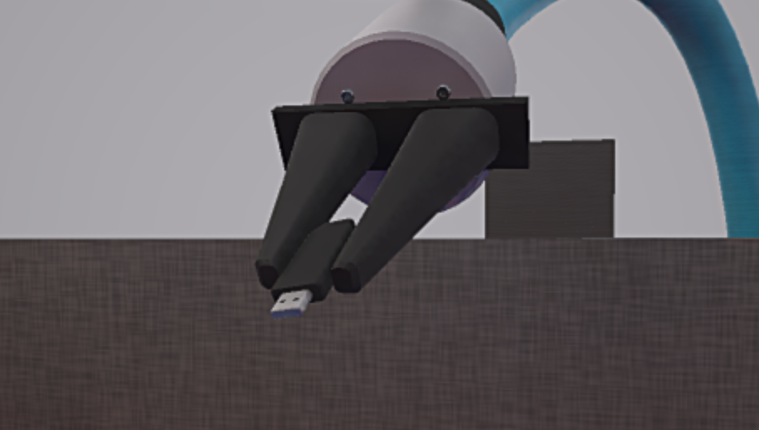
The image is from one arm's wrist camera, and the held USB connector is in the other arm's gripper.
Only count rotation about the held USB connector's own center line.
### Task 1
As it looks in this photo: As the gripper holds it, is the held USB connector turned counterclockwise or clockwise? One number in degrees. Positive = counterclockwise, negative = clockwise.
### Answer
12
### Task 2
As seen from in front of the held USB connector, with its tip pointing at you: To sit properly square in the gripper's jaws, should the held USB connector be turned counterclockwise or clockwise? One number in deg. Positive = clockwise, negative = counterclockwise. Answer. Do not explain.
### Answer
12
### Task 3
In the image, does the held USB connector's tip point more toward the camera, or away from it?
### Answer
toward
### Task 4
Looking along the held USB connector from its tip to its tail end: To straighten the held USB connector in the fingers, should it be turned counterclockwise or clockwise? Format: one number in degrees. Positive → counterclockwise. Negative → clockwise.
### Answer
-12
